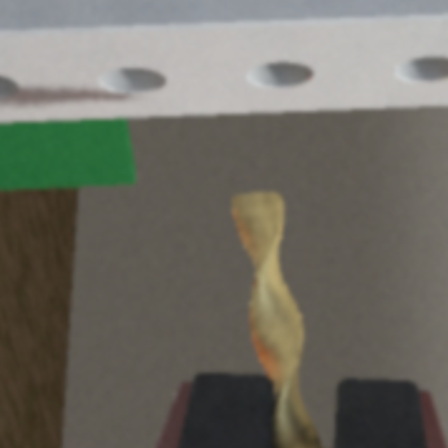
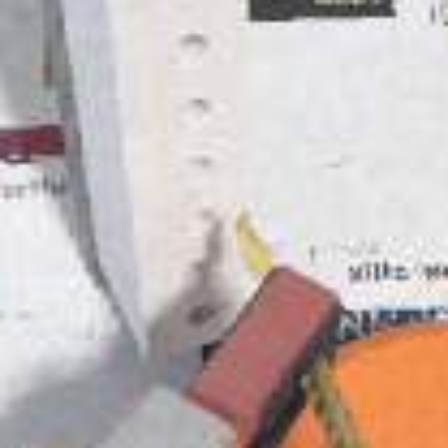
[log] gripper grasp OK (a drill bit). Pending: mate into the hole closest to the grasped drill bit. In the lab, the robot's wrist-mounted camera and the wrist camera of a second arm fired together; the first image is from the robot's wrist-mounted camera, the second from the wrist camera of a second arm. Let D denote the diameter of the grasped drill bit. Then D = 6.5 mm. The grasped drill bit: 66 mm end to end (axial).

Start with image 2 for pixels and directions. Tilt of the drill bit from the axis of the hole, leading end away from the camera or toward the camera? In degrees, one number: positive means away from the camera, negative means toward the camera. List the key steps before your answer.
Leading end at [242, 222]
50 mm back along its center line: [324, 396]
If it were straight, that would be at [343, 405]
The difference has a component of 15.0 px toward the camera
At about 2.24 px/mm, that's 15.0 / 2.24 = 6.7 mm
Its tail end leans asin(6.7 / 50) = 8° that way, so its leading end points away from the camera
So: 8

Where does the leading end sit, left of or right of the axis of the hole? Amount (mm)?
3.7 mm right

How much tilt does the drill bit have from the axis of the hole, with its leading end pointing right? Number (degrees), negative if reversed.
3

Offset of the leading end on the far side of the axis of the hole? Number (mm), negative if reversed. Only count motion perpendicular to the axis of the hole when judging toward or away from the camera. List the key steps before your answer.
Image 2: leading end at [242, 222], hole at [195, 171]
Image 1: leading end at [256, 197], hole at [280, 75]
Let g be the gap along the axis, d the offset away from image 2's camera, and s the offset to the right in image 2
s ≈ 3.7 mm
In image 2 it looks 14.4 mm out along the axis: 0.81 g + 0.59 d = 14.4
In image 1 it looks -3.7 mm across the axis (right is positive): -0.96 d + 0.28 s = -3.7
Solving: g = 14.2 mm, d = 4.9 mm
So: 4.9
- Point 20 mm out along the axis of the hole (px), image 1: [286, 228]
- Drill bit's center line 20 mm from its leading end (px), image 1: [279, 346]
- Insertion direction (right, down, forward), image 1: [-0.04, -0.98, 0.20]
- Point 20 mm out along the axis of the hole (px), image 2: [231, 239]
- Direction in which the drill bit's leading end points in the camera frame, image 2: [-0.32, -0.73, 0.61]
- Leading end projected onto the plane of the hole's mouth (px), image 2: [216, 175]
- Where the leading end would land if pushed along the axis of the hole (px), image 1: [252, 91]

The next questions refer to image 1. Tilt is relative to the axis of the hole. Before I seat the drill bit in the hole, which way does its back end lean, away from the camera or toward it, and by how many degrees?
Toward the camera, by 5 degrees.

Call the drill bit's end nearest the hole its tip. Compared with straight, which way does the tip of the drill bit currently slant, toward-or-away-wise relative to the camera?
Away from the camera

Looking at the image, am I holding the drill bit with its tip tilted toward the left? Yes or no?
Yes
